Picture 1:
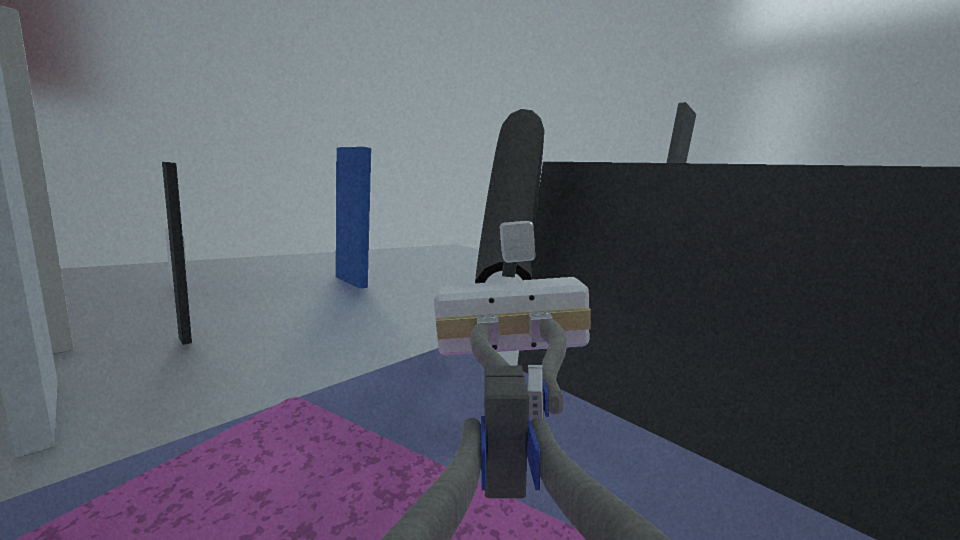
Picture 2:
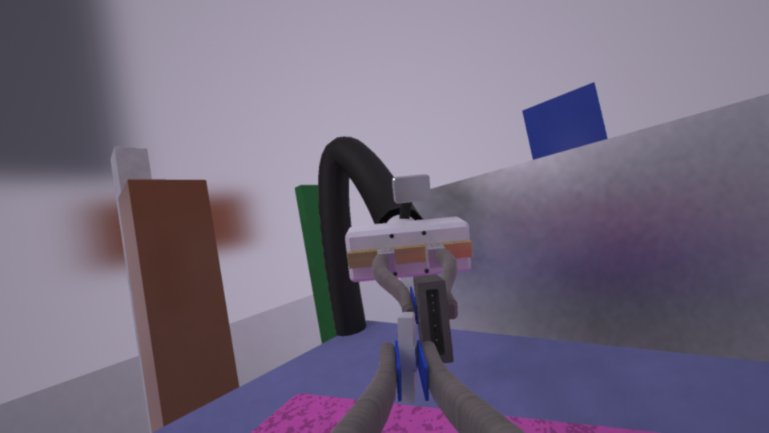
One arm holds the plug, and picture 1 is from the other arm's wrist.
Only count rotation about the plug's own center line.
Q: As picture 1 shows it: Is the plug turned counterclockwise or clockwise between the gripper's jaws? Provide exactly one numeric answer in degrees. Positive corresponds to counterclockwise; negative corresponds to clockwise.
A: 0
